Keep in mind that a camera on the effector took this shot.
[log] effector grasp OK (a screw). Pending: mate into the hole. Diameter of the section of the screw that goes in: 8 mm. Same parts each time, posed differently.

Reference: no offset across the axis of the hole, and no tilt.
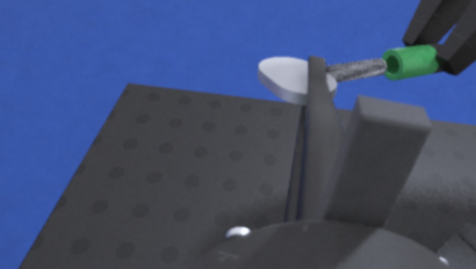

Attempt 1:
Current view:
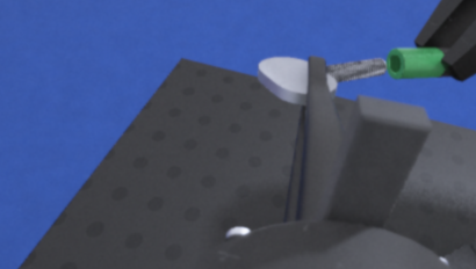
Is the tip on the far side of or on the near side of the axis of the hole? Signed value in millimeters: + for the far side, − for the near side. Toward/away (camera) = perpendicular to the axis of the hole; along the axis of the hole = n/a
-6
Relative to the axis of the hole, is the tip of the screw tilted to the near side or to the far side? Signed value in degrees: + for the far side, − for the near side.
+10
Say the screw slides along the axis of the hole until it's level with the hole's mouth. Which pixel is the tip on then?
[402, 66]
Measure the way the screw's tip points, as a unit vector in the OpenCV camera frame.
[0.82, -0.11, 0.57]
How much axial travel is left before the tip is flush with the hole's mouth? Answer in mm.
12 mm

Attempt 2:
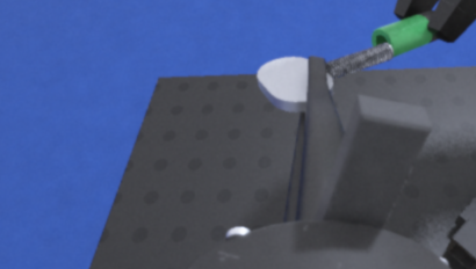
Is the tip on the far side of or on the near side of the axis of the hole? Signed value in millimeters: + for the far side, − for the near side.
-6
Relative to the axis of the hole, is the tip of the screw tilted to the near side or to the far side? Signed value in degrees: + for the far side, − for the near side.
-4
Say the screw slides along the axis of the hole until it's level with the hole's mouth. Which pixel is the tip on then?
[392, 49]
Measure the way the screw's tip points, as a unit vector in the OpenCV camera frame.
[0.88, -0.28, 0.39]
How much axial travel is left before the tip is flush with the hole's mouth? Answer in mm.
3 mm

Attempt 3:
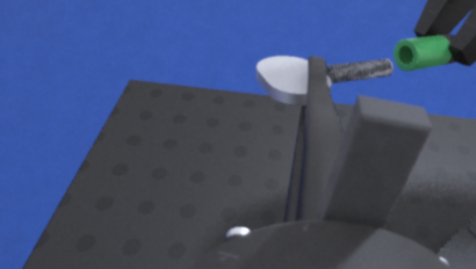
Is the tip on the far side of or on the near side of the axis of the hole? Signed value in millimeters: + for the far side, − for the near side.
0
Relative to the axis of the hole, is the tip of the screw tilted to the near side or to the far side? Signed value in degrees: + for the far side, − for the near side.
-9
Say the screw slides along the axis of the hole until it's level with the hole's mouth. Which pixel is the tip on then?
[406, 64]
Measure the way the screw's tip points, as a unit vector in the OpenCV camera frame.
[0.90, -0.09, 0.43]
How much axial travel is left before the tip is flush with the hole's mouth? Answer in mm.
13 mm

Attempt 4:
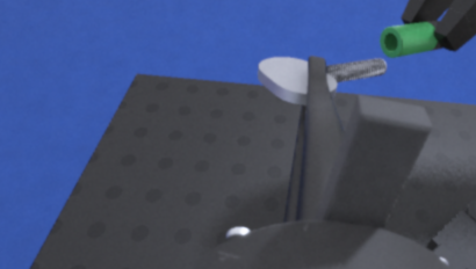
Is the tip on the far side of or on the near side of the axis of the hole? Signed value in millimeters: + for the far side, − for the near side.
-1
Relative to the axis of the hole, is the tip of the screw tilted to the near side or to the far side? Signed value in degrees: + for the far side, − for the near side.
+1
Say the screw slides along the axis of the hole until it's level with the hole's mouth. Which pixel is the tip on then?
[396, 63]
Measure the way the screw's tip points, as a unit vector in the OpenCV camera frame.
[0.82, -0.11, 0.57]
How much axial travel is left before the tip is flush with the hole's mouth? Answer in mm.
10 mm
